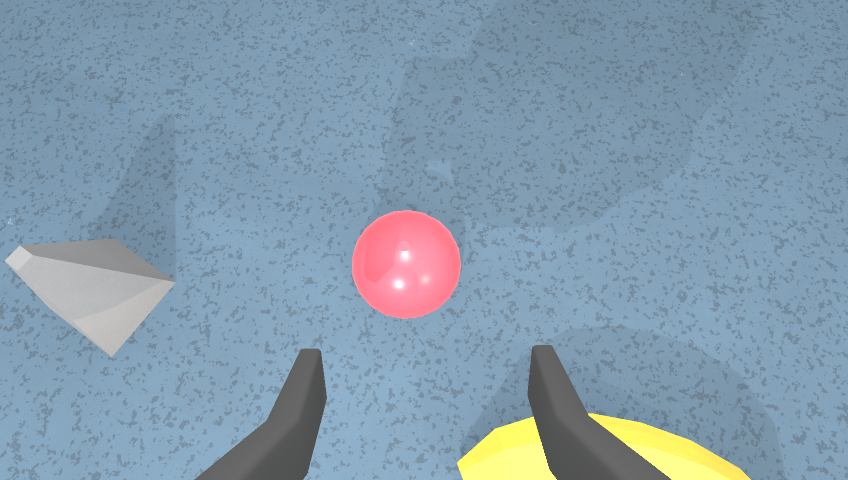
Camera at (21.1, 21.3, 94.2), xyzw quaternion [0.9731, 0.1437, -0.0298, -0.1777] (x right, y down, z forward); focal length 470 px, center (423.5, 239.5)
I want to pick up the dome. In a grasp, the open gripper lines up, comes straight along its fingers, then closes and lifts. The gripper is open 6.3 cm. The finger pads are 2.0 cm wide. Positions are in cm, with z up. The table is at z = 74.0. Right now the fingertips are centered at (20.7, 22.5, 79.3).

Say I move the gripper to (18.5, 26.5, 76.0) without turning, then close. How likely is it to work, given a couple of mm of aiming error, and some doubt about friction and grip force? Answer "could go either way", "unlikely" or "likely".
unlikely

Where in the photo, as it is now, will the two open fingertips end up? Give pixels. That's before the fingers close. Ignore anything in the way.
(326, 270) and (481, 268)
